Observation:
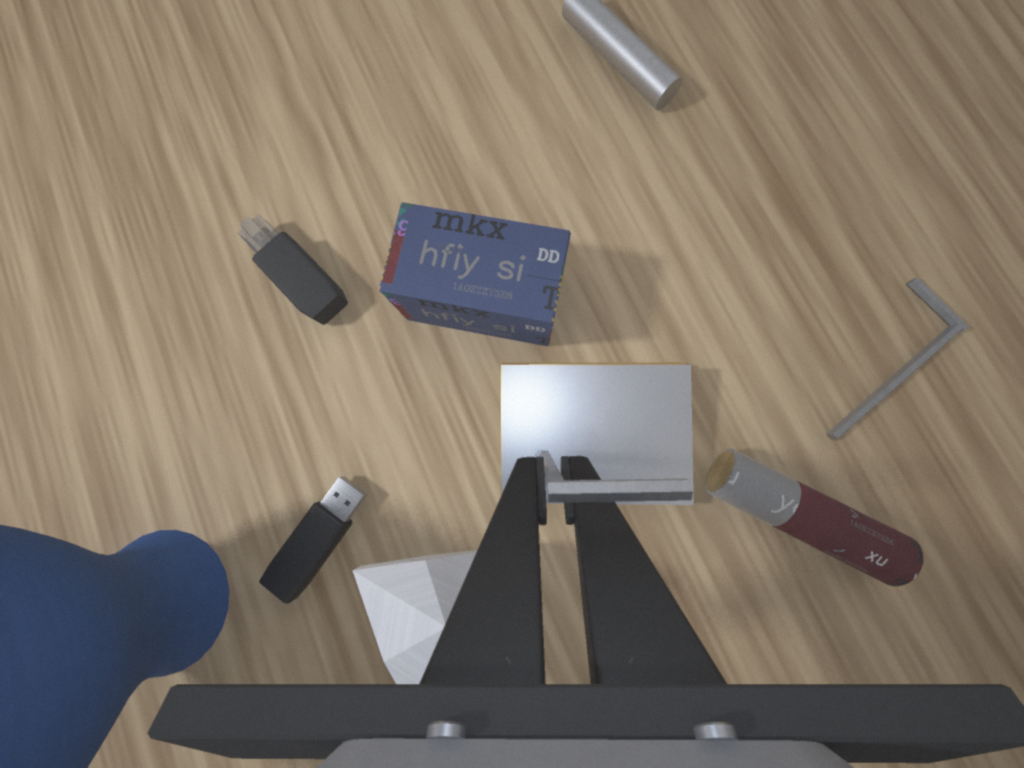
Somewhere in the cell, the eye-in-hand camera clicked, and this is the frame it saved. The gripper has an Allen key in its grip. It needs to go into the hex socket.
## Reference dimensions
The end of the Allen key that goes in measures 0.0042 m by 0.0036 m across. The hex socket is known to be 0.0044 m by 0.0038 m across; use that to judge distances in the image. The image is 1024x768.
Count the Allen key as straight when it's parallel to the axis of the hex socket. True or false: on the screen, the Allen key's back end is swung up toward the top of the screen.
True
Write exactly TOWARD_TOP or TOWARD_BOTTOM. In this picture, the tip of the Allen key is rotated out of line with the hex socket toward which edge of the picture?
TOWARD_BOTTOM
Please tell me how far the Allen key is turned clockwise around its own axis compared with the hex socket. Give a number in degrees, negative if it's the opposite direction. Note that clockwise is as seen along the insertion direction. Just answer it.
-1
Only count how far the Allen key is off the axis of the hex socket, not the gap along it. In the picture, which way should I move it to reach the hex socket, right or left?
left
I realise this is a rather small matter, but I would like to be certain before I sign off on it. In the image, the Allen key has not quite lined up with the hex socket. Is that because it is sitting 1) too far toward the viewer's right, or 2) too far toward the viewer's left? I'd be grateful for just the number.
1
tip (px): (544, 455)
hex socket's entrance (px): (541, 454)
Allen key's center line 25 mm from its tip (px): (548, 464)
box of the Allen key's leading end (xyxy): [539, 450, 550, 460]
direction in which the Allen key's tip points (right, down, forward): [0.04, 0.07, 1.00]
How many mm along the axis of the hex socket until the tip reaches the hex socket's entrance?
Can't tell exactly when looking along the axis: probably 2 to 18 mm. A look from the side would settle it.
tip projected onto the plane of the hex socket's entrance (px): (543, 452)
